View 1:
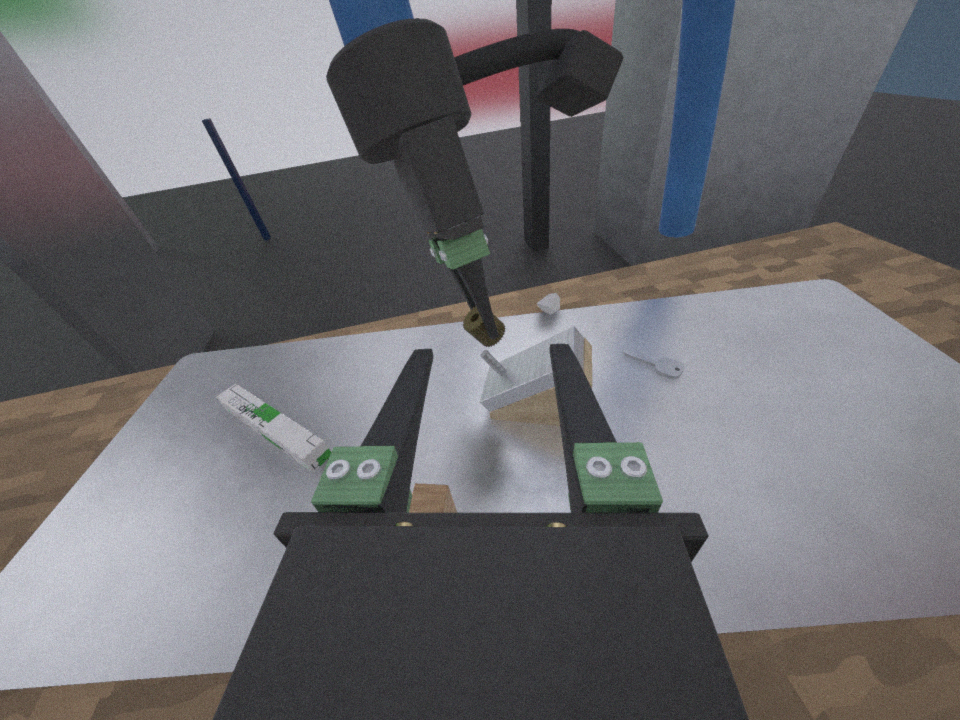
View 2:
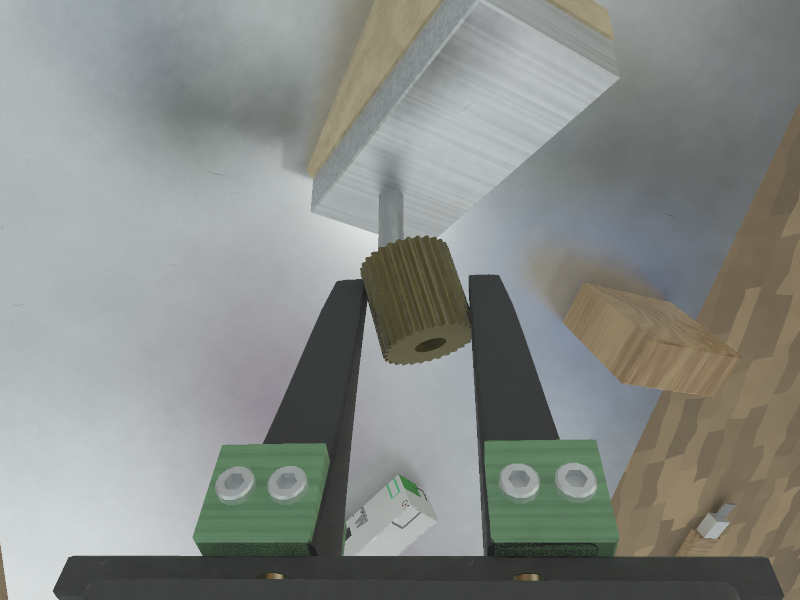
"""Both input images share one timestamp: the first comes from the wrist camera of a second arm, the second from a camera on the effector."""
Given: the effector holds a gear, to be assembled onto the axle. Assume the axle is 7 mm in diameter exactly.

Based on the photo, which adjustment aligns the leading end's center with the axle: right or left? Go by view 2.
left
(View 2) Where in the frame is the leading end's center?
(404, 261)
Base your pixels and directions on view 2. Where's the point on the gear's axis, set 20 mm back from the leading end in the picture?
(427, 335)
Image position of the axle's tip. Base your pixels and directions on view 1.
(483, 353)
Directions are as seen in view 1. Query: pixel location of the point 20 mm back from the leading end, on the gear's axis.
(476, 319)
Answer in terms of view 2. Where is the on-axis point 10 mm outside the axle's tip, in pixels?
(390, 300)
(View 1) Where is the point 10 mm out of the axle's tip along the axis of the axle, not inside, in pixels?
(475, 344)
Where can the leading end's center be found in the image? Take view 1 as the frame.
(493, 334)
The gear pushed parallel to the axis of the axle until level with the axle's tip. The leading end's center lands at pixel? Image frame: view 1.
(499, 341)
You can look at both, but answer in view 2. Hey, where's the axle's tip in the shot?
(390, 267)
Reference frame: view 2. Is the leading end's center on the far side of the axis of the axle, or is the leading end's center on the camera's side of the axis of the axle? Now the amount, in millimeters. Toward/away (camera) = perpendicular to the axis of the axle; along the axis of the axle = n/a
camera's side, 15.3 mm
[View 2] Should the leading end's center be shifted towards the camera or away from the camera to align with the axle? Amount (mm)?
away, 15.3 mm
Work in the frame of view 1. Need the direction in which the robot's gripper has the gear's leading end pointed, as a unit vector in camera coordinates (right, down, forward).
[0.61, 0.48, 0.63]
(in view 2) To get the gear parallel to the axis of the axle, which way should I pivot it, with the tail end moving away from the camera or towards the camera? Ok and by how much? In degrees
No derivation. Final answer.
towards, 3.1°
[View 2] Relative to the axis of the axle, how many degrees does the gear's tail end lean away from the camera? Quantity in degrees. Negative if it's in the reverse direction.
3.1
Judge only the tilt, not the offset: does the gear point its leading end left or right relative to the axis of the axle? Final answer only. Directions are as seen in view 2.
left
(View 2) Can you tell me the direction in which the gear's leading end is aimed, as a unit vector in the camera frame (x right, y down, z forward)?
[-0.26, -0.87, 0.41]
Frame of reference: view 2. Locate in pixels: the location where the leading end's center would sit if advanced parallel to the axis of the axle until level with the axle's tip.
(404, 234)
